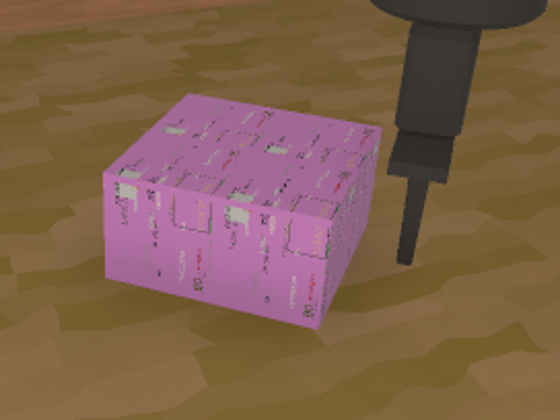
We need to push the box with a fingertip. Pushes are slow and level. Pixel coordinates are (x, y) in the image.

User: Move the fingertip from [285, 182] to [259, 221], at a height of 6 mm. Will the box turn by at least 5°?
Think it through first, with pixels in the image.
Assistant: In the image, it goes mostly down.
The center of mass is at [247, 200]. Projected to the push's height, it's at [244, 239].
The push's line passes through the center of mass.
Pushing down, through the center of mass, slides it with almost no turn.
Answer: No
